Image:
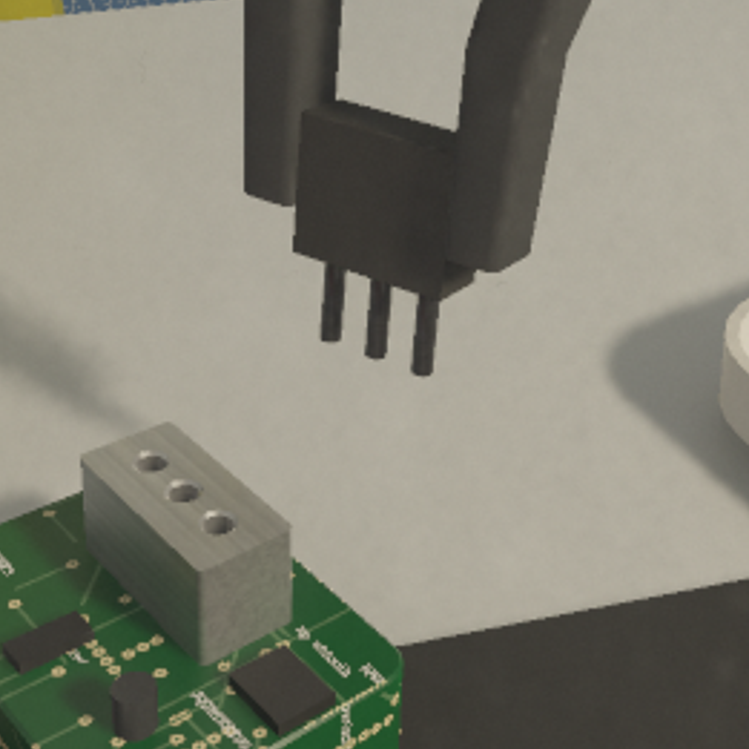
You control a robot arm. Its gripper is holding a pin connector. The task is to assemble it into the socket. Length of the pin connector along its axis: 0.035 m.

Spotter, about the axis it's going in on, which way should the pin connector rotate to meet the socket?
Clockwise

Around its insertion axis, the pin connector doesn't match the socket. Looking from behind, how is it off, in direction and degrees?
Counter-clockwise by 17°

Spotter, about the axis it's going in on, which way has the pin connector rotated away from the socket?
Counterclockwise

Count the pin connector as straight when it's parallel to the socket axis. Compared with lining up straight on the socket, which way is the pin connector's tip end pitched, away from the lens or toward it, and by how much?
Toward the lens, 5°

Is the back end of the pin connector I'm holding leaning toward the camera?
No.

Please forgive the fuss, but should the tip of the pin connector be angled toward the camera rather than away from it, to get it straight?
No

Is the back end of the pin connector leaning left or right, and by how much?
Right, 3°

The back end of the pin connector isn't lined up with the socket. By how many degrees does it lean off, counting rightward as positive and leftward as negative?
+3°

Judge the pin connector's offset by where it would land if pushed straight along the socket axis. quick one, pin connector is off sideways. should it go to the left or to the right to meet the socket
to the left

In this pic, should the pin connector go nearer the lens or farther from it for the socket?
Nearer
